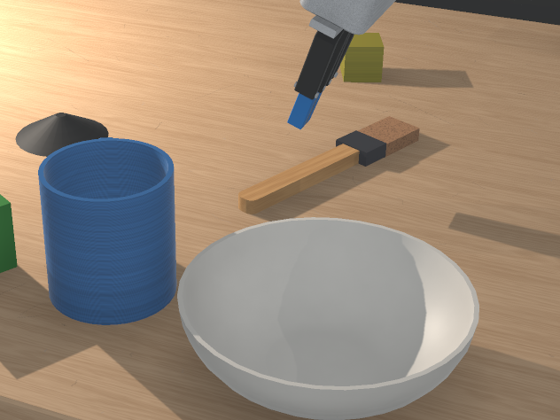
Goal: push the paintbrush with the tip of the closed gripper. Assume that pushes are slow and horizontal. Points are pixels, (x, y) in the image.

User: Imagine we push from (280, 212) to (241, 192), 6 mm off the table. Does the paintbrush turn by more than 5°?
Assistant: Yes

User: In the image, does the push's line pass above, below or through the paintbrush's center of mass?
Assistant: Below it
